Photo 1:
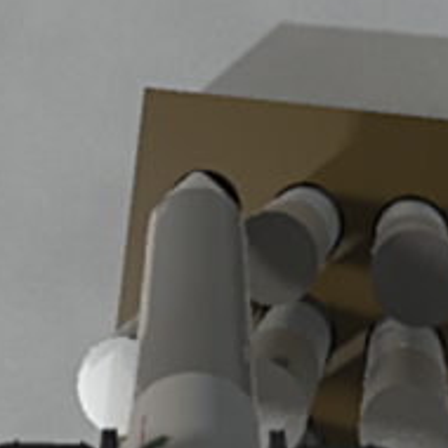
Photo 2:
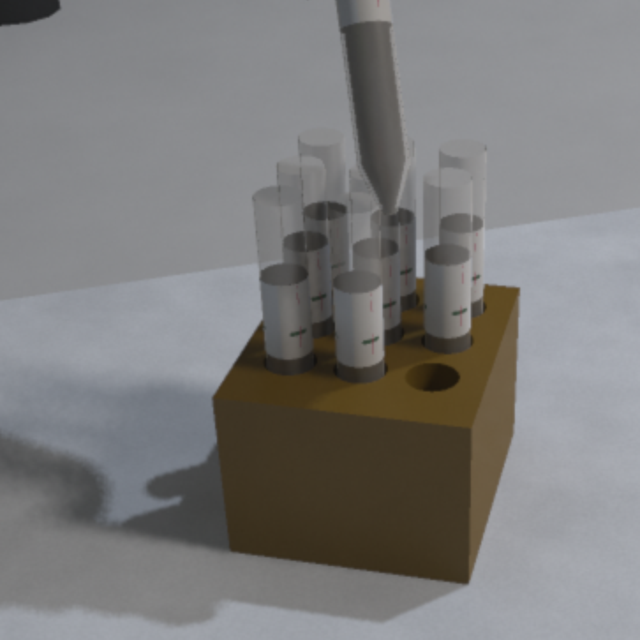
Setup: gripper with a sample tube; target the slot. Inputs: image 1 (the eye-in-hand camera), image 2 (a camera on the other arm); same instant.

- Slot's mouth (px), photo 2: [432, 377]
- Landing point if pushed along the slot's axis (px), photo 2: [394, 391]
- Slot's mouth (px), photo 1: [204, 208]
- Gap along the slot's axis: 39.9 mm
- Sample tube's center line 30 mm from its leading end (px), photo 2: [369, 53]
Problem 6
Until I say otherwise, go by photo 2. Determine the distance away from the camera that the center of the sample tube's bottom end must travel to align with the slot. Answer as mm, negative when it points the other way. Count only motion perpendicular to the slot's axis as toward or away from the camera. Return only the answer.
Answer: 5.5
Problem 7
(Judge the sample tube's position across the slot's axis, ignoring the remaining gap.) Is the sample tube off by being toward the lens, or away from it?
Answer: Toward the lens, 5.5 mm.
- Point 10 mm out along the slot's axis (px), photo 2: [432, 335]
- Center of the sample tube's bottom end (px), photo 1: [197, 182]
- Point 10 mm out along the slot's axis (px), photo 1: [190, 215]
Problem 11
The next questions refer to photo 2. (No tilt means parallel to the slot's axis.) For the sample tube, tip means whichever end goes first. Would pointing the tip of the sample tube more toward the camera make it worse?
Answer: Yes
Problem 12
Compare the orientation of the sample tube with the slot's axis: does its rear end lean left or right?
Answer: Left
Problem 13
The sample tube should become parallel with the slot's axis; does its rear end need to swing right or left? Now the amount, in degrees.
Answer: Right, 7°
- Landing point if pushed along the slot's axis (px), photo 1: [251, 165]
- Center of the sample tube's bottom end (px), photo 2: [390, 214]
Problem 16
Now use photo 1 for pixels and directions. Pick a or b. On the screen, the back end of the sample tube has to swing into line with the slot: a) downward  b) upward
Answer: b
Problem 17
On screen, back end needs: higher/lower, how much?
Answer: Higher, 28°
